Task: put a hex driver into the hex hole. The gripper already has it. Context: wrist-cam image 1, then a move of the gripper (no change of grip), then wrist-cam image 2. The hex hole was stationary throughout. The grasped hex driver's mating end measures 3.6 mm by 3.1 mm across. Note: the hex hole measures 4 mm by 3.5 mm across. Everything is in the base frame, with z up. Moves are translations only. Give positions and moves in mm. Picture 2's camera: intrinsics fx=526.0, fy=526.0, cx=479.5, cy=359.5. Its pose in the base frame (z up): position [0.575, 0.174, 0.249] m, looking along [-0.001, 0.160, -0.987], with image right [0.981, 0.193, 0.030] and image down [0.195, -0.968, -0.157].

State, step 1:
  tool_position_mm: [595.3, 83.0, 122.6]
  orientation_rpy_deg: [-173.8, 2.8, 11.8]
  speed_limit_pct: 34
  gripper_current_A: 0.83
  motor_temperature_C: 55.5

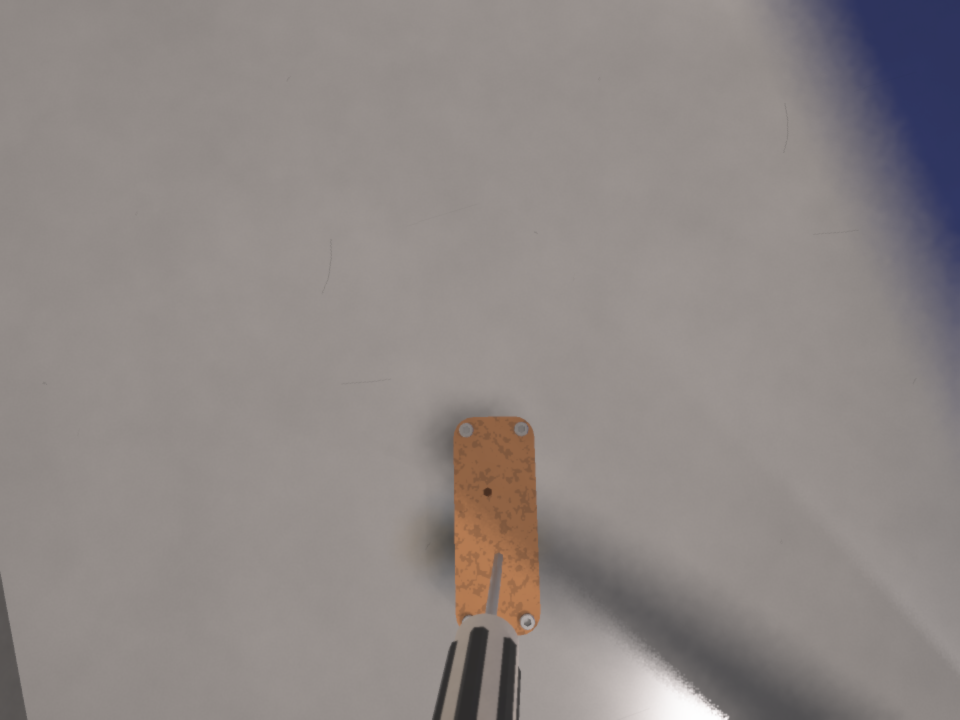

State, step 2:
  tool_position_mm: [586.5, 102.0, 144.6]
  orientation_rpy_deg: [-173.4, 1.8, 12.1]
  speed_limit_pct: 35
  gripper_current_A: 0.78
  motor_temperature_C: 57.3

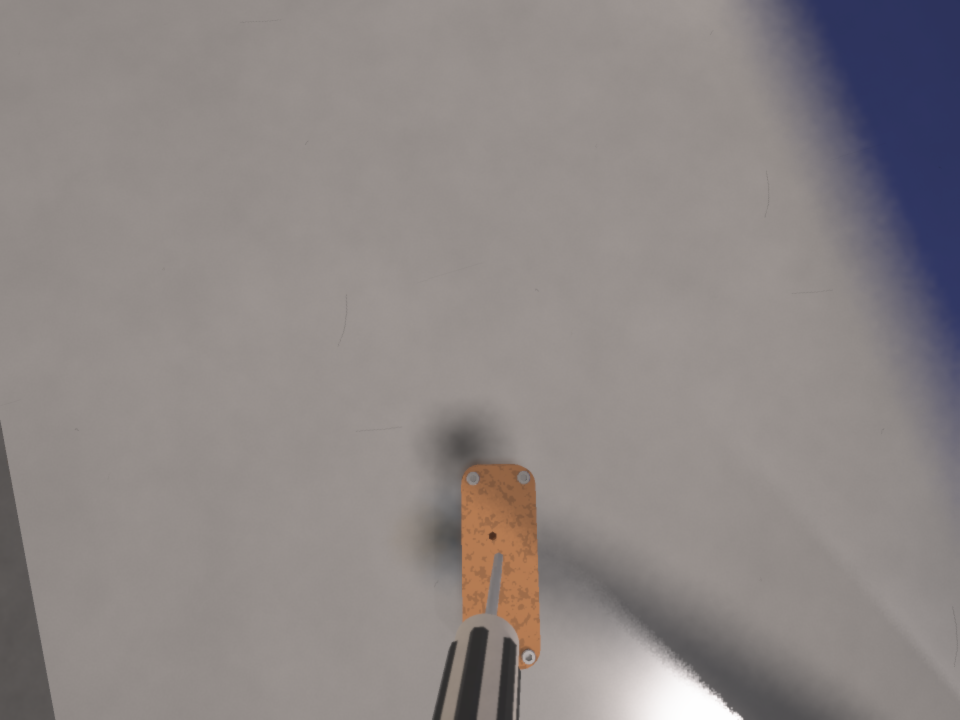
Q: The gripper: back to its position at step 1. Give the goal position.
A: [595.3, 83.0, 122.6]

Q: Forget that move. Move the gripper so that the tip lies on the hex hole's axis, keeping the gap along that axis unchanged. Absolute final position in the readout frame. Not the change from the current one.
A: [586.5, 102.2, 144.6]

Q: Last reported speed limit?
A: 35%

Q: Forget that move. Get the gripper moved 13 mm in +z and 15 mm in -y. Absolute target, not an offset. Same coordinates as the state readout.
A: [586.5, 87.0, 157.6]
